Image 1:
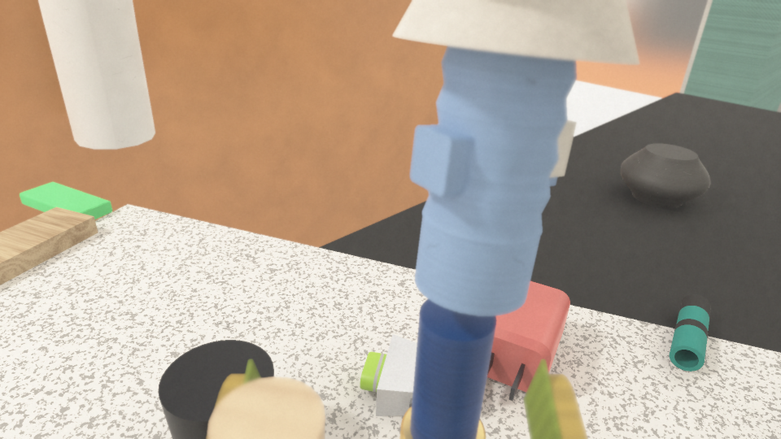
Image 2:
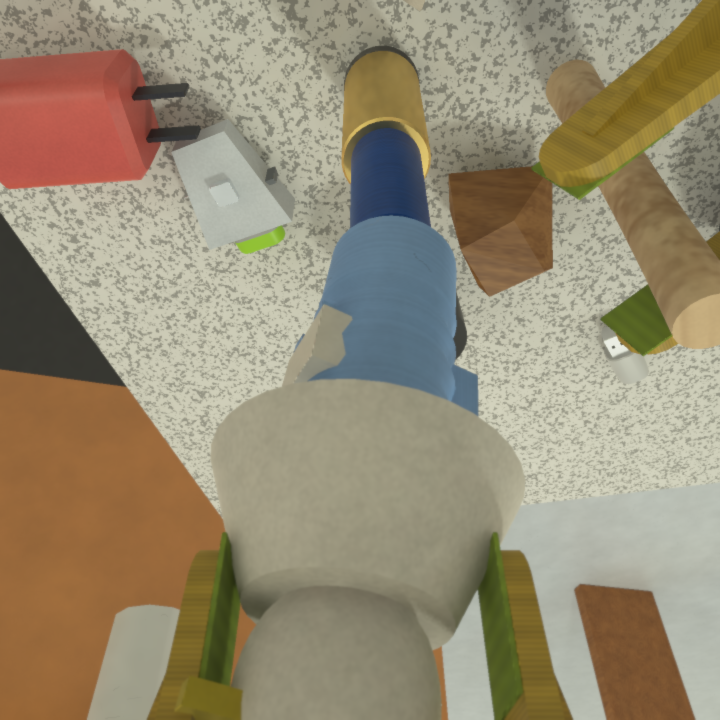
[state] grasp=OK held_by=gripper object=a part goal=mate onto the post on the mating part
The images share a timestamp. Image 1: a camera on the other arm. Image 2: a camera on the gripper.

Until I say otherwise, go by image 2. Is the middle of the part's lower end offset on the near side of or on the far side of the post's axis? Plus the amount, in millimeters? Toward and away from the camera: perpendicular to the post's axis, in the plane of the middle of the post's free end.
Near side, 2 mm
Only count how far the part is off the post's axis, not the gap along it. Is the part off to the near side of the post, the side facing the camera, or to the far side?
near
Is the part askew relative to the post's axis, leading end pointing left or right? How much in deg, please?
Right, 7°
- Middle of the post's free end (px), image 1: (457, 315)
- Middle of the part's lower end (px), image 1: (469, 286)
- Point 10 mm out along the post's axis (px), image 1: (462, 279)
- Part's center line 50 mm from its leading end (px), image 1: (511, 48)
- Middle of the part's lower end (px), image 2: (393, 268)
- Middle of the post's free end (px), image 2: (391, 250)
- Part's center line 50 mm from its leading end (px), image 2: (364, 484)
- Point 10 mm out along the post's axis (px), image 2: (393, 279)
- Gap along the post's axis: 9 mm
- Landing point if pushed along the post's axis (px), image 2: (391, 242)
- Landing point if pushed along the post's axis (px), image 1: (465, 318)
